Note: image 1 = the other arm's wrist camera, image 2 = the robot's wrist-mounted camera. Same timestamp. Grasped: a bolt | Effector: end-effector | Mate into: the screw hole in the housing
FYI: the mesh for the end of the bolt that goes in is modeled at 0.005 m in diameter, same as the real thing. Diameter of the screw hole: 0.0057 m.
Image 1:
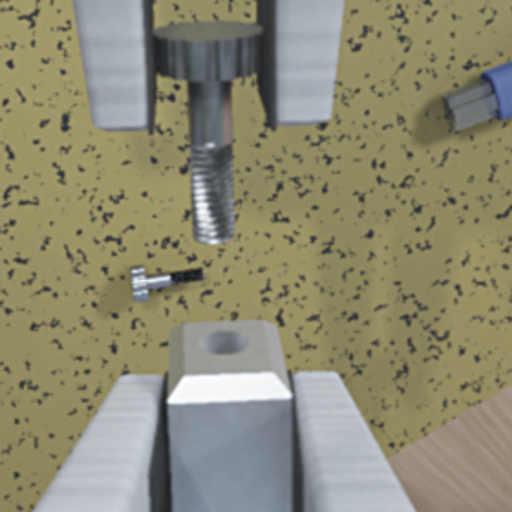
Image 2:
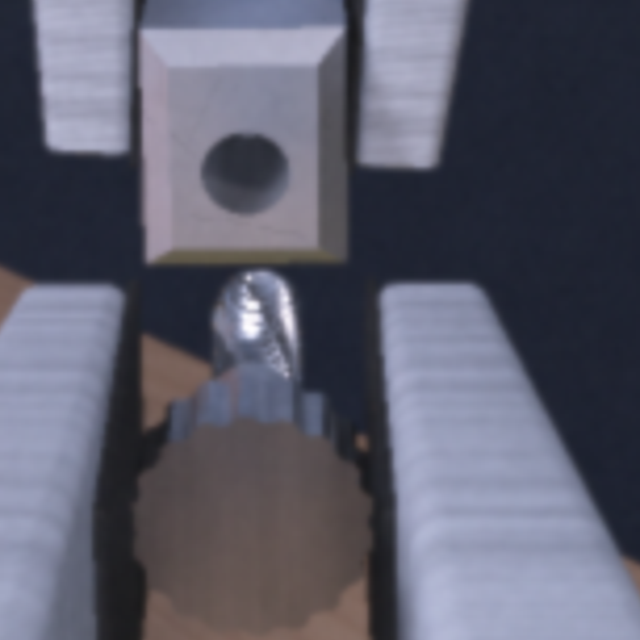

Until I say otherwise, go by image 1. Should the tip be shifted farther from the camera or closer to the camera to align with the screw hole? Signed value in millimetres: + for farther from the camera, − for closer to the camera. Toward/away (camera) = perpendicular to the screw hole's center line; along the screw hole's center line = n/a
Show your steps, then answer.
Image 1: tip at [213, 236], screw hole at [224, 342]
Image 2: tip at [257, 307], screw hole at [245, 173]
Let g be the gap along the axis, d the offset away from image 1's camera, and s the offset to the right in image 1
s ≈ -1.0 mm
In image 1 it looks 11.8 mm out along the axis: 0.88 g + 0.48 d = 11.8
In image 2 it looks 7.7 mm out along the axis: 0.39 g + 0.92 d + 0.03 s = 7.7
Solving: g = 11.5 mm, d = 3.5 mm
Answer: -3.5
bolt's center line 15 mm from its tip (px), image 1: [209, 107]
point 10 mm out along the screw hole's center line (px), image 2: [242, 240]
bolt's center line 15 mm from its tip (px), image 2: [254, 438]
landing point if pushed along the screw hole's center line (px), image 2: [259, 226]
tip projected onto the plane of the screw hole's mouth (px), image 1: [216, 327]
